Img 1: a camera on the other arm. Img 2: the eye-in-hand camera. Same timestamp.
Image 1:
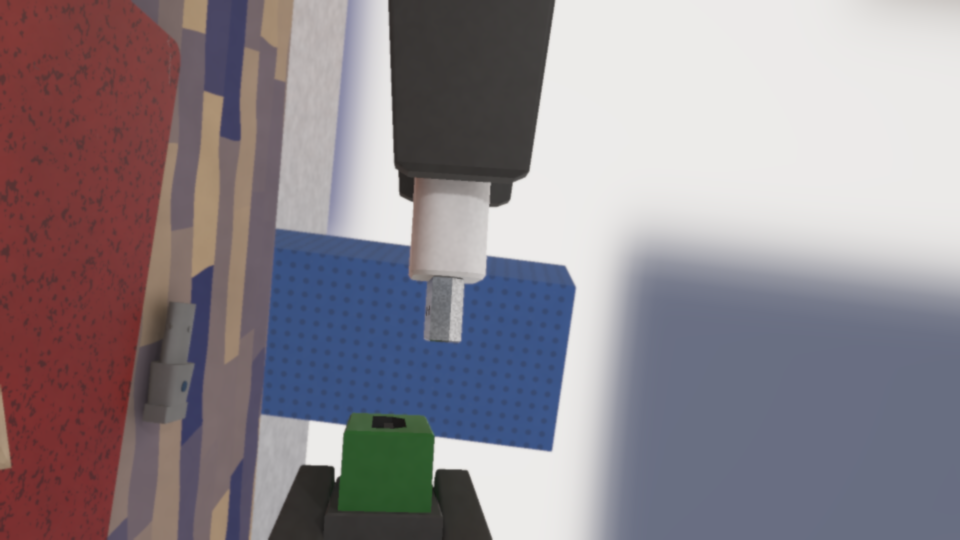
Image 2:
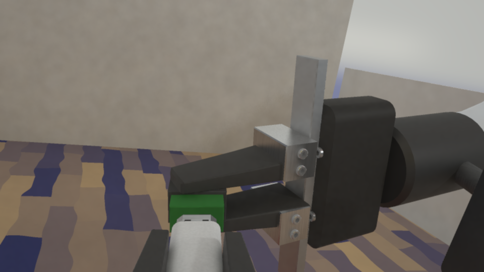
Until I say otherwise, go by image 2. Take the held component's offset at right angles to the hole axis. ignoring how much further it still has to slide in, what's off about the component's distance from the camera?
it's too close
